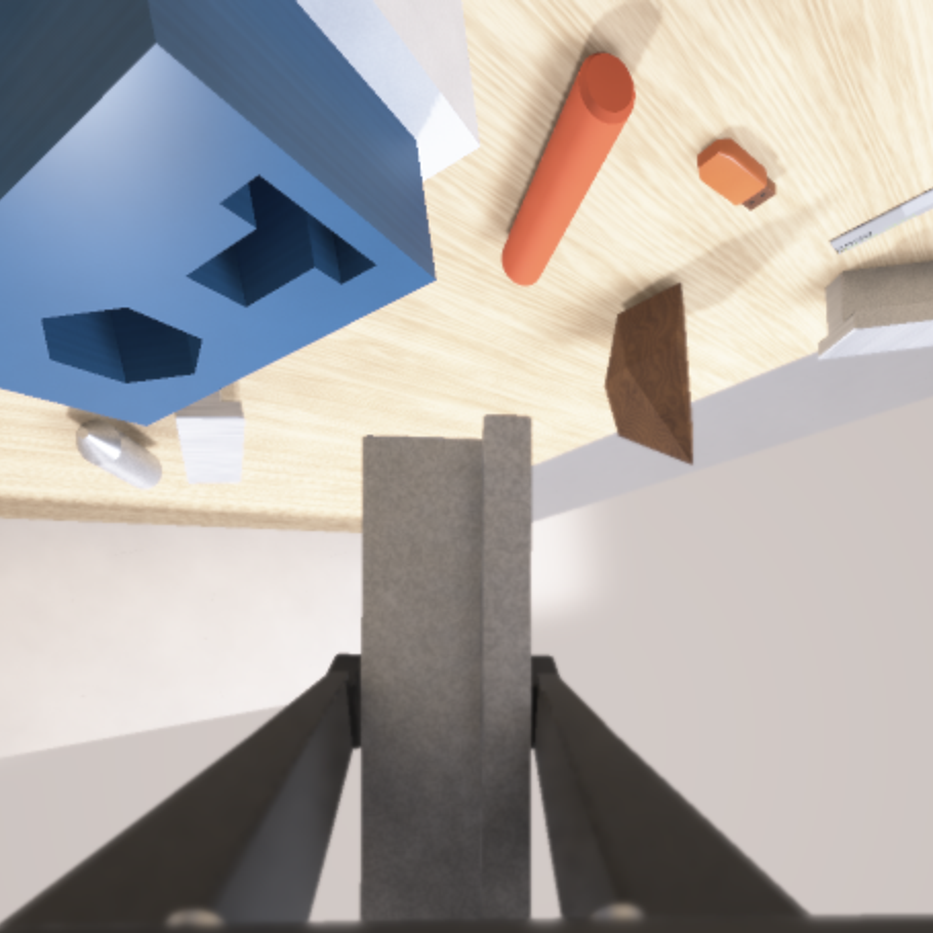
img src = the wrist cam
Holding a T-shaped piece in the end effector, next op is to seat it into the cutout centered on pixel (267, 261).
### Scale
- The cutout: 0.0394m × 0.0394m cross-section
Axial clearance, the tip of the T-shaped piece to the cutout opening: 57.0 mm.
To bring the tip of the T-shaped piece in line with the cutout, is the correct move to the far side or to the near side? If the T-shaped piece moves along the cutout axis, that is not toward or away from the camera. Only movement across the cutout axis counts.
far side
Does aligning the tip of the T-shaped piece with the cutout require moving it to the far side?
yes
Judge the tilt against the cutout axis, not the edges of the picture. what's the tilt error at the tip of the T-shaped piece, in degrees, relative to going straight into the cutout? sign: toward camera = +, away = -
-8°
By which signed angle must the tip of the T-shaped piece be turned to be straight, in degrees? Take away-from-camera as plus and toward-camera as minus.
-8°
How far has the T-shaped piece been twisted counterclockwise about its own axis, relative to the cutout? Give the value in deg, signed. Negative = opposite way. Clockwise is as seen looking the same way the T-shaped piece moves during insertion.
-31
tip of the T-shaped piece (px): [446, 452]
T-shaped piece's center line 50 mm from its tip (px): [445, 662]
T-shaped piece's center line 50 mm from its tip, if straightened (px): [476, 661]
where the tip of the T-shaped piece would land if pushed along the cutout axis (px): [406, 184]
